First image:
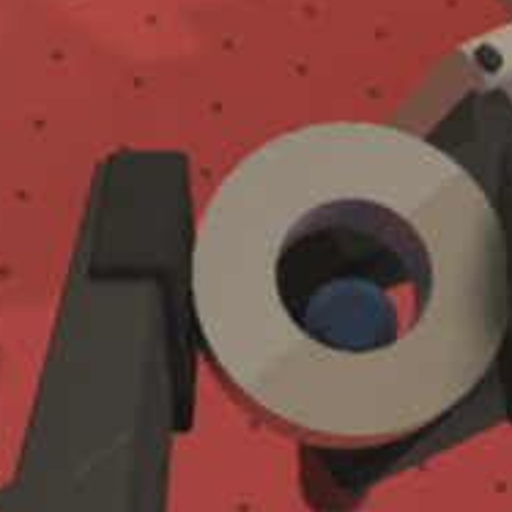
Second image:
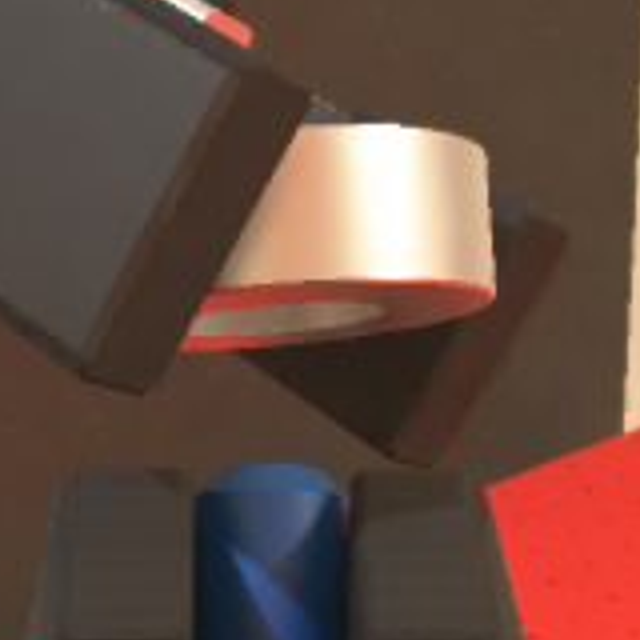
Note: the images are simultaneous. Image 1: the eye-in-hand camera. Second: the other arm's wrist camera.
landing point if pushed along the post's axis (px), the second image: (275, 473)
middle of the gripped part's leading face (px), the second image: (276, 319)
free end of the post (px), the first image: (351, 319)
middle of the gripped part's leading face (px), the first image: (340, 298)
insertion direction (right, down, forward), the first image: [0.00, 0.27, 0.96]
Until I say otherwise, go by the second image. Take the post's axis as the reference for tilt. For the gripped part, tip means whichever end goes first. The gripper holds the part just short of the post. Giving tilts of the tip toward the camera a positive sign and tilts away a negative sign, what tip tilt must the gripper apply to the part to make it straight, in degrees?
+4°
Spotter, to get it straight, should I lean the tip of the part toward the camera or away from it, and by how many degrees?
Toward the camera, 4°
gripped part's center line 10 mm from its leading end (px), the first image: (354, 274)
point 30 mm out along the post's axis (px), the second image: (273, 48)
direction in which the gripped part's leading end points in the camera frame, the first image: [-0.11, 0.24, 0.96]
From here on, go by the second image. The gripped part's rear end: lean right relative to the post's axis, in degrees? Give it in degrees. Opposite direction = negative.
-5
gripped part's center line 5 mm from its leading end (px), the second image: (270, 249)
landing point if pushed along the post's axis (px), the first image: (339, 324)
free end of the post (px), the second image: (270, 470)
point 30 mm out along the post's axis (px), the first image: (360, 237)
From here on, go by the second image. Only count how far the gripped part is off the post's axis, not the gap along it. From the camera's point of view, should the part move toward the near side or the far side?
Toward the near side.
